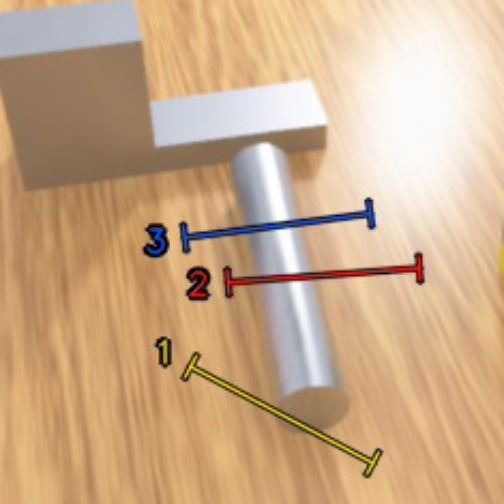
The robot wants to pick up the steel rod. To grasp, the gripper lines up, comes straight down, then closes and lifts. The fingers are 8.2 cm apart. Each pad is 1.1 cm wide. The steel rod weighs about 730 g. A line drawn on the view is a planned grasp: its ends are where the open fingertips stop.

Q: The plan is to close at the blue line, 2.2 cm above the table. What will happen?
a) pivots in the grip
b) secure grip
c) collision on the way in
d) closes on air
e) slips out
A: e
